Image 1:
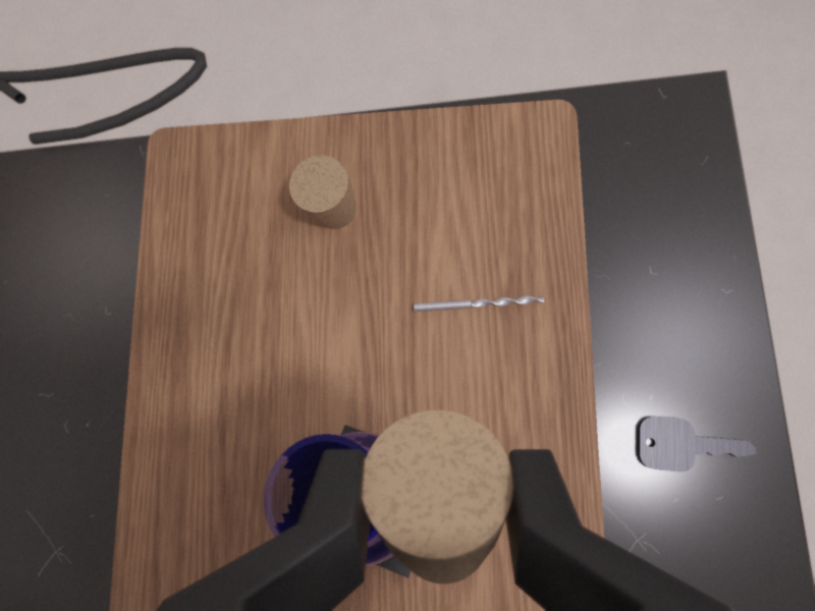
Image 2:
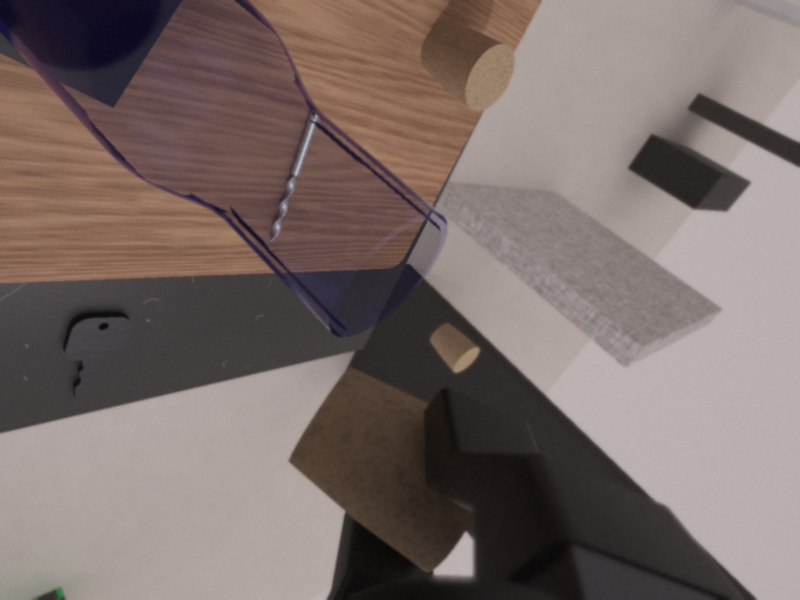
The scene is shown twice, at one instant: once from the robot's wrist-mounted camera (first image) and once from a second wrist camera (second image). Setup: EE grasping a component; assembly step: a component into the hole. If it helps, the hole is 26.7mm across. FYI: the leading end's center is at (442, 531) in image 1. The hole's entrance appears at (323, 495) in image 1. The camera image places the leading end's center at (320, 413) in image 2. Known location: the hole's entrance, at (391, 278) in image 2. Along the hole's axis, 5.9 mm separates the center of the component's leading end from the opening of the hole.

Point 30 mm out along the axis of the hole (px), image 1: (293, 493)
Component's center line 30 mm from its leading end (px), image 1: (436, 484)
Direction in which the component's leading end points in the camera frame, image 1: [0.09, 0.62, 0.78]
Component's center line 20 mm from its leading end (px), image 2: (404, 467)
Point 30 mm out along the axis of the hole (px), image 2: (510, 390)
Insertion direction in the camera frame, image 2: [-0.68, -0.66, 0.32]
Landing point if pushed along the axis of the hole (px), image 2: (302, 392)
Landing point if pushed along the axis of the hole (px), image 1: (442, 530)
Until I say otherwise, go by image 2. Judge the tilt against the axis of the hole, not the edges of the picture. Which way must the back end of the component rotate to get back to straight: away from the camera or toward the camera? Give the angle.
Toward the camera, 13.8°
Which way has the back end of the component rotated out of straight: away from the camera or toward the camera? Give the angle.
Away from the camera, 13.8°
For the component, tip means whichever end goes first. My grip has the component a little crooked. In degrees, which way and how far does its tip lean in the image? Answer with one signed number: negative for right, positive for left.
13.6°
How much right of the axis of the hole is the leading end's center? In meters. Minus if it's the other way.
-0.0282
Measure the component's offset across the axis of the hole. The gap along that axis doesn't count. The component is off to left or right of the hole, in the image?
Left
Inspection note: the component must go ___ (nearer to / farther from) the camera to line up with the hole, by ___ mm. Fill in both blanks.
Nearer to, 12.3 mm
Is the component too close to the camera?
No.
